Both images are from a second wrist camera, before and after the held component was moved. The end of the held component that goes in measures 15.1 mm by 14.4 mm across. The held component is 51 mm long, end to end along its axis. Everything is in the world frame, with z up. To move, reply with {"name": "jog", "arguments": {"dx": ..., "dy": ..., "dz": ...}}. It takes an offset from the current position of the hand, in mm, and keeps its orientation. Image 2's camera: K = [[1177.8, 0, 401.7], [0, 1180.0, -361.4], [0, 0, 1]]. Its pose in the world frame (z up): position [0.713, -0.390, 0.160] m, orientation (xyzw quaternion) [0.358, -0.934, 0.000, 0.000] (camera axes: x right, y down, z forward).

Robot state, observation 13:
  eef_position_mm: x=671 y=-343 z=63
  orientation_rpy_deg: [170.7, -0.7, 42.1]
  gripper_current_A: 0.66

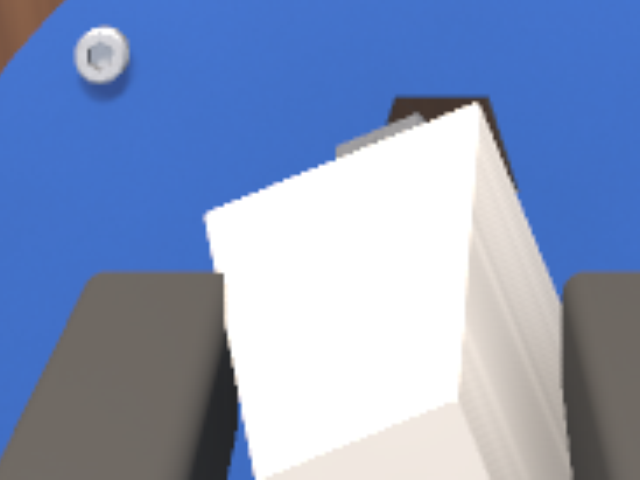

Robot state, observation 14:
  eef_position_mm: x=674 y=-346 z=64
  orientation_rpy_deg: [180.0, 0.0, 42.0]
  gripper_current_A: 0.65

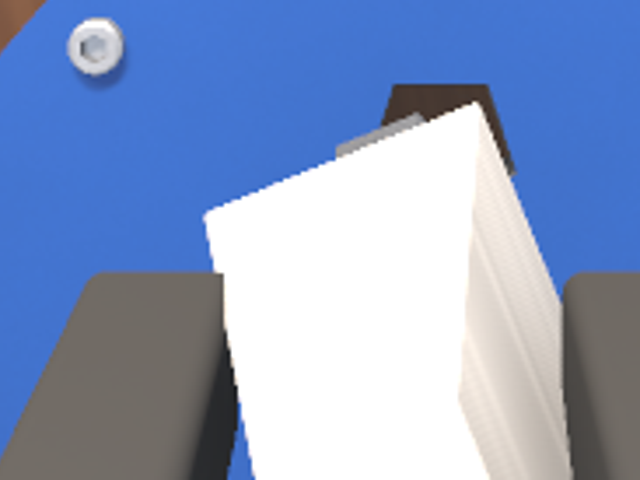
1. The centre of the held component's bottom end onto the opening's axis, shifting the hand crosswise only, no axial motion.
{"name": "jog", "arguments": {"dx": -4, "dy": -2, "dz": 0}}

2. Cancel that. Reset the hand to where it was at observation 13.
{"name": "jog", "arguments": {"dx": -3, "dy": 3, "dz": -1}}
